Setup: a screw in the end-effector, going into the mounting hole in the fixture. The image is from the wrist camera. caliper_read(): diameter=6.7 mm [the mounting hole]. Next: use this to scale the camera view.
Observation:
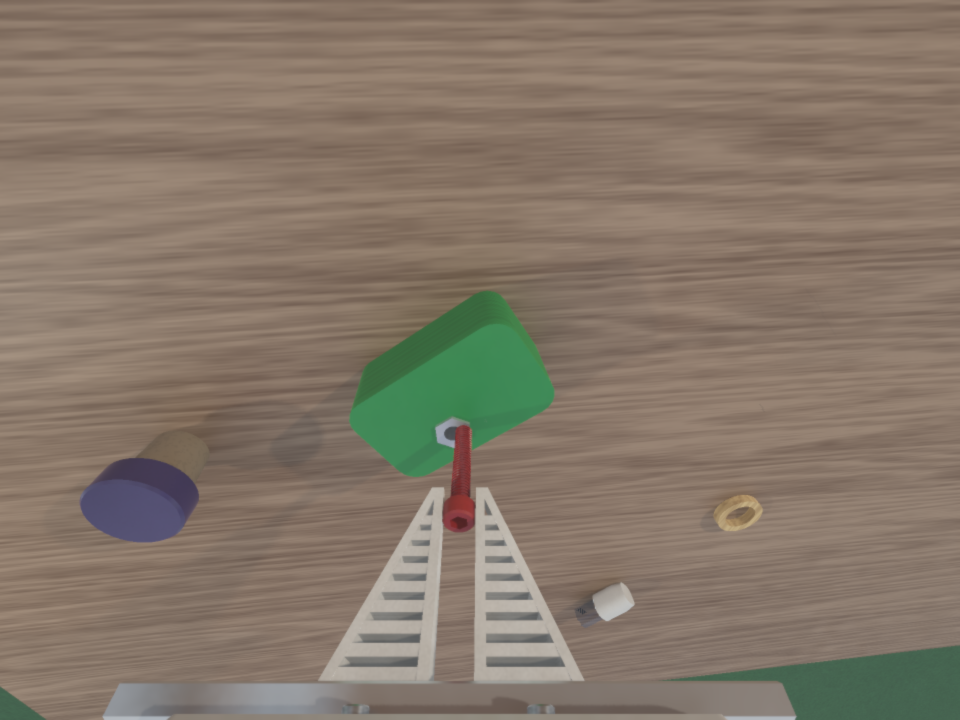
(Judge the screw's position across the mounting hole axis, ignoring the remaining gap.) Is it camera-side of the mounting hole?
Yes.
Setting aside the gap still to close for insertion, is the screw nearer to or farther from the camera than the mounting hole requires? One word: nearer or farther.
nearer
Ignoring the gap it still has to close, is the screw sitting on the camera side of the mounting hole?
Yes
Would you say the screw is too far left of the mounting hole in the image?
No
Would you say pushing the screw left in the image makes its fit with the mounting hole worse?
No
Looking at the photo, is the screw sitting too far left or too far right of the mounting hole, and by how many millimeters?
Too far right, 4 mm
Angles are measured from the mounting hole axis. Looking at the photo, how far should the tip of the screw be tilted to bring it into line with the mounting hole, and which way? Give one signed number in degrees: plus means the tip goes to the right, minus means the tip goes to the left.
-5°
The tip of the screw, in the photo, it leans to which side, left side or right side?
right
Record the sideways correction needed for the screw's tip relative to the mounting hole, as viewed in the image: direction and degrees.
Left, 5°
